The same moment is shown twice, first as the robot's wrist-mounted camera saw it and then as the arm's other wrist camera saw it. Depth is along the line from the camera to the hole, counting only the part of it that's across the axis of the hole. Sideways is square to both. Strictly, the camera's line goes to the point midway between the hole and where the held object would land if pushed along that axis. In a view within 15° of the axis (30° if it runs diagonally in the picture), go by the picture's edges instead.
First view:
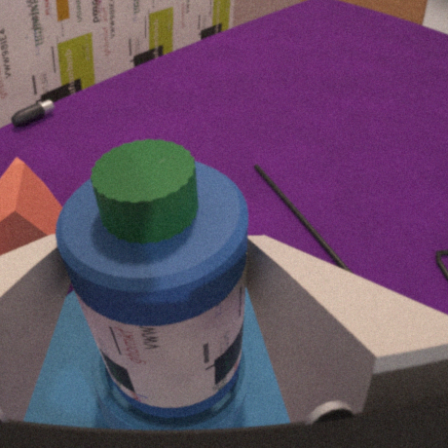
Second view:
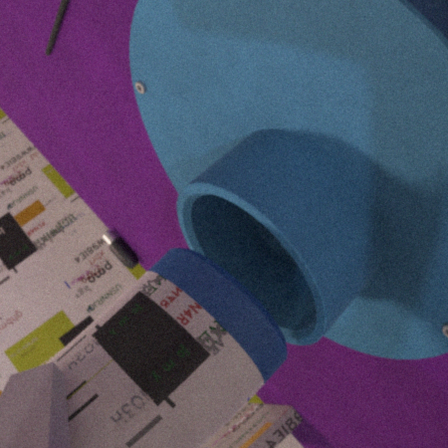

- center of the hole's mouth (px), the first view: x=172, y=361
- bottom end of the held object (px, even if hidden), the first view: x=175, y=360
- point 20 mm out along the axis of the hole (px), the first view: x=174, y=335
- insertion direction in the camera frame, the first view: [0.00, 0.82, 0.57]
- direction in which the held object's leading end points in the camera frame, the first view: [0.12, 0.82, 0.56]
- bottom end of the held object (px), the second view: x=230, y=302
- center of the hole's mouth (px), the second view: x=244, y=269
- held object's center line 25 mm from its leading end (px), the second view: x=168, y=364
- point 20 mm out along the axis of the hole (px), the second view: x=198, y=312
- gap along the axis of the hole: 12.3 mm
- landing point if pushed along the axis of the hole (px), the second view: x=258, y=275
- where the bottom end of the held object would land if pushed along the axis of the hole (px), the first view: x=174, y=375
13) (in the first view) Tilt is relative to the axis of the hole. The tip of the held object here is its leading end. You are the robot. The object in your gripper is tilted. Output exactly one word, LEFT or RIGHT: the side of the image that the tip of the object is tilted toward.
RIGHT
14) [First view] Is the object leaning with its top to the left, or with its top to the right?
Top to the left
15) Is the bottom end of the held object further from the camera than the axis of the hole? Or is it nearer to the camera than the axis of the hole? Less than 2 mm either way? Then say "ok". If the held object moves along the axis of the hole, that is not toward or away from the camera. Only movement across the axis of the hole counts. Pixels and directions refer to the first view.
nearer
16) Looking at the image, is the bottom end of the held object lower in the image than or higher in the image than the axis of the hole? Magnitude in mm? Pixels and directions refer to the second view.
lower, 4.2 mm
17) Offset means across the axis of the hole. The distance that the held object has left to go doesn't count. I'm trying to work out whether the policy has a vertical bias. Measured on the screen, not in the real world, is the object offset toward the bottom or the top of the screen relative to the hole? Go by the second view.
Bottom
